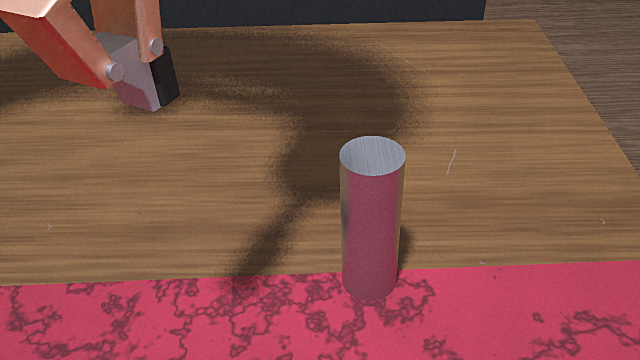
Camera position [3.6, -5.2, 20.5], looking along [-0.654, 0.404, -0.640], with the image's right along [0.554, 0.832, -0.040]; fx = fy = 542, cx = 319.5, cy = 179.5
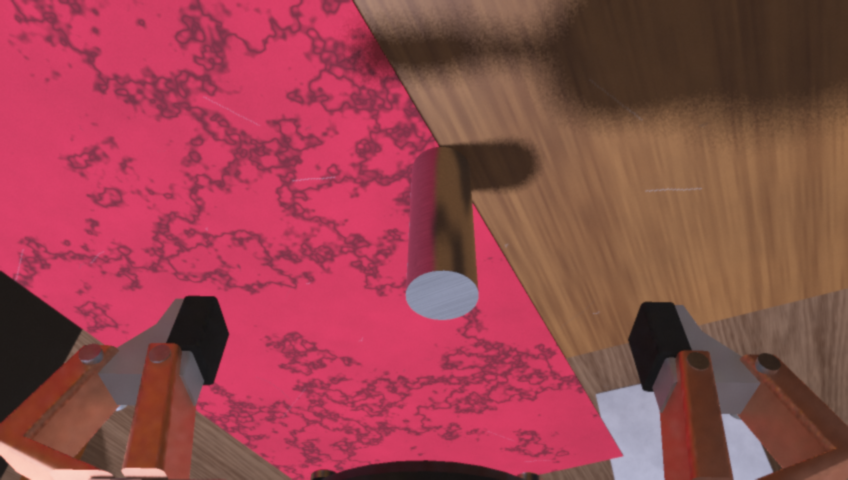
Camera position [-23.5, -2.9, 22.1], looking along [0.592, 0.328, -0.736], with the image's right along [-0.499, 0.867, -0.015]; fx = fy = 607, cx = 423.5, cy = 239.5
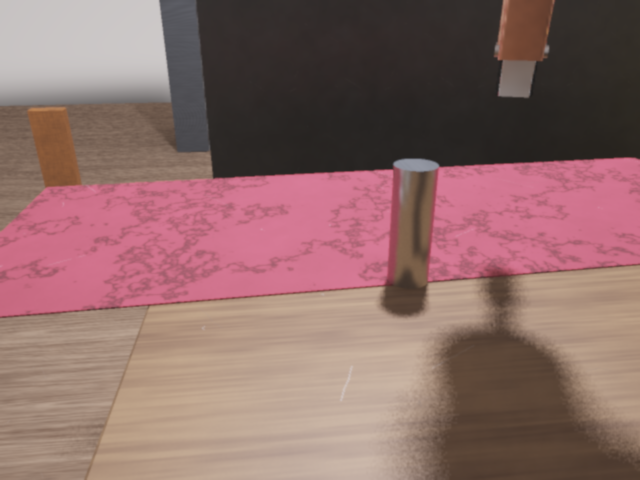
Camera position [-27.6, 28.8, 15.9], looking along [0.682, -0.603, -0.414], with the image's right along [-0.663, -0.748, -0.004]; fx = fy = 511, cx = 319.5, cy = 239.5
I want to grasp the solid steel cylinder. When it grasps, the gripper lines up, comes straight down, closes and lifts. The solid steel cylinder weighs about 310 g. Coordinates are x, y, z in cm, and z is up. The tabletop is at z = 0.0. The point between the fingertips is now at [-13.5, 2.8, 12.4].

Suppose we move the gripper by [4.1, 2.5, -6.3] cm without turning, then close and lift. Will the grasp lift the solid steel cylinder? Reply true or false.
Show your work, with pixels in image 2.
Open fingertips: [298, 269] and [567, 273]
Their height above the table: 6.2 cm
Way in: clear.
The fingers overlap it by 1.4 cm from their tips.
Width at the pads: 2.6 cm
Once gripped, the pads press on it head-on.
Weight: about 310 g
Center of mass: [441, 226], 0.1 cm horizontally from the middle of where it's gripped
The pads can hold that.
Answer: true
